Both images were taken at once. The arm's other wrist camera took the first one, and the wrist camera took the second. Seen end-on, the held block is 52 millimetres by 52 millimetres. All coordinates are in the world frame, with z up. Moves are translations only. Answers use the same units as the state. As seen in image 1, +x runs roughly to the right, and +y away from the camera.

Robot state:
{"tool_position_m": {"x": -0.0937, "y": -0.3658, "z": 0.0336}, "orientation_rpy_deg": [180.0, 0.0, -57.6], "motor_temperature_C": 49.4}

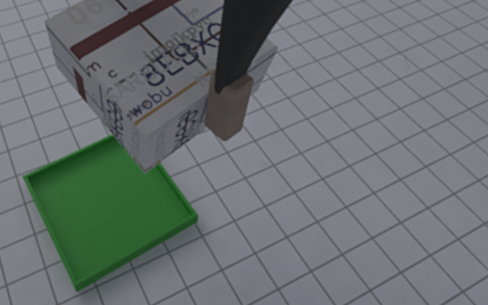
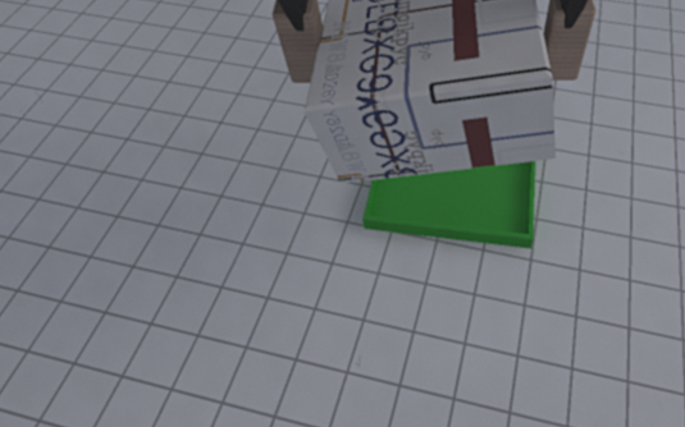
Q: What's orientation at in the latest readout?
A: [180.0, 0.0, -57.6]
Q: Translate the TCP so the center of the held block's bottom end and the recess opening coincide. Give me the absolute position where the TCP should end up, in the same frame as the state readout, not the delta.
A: {"x": -0.1186, "y": -0.3750, "z": -0.0304}
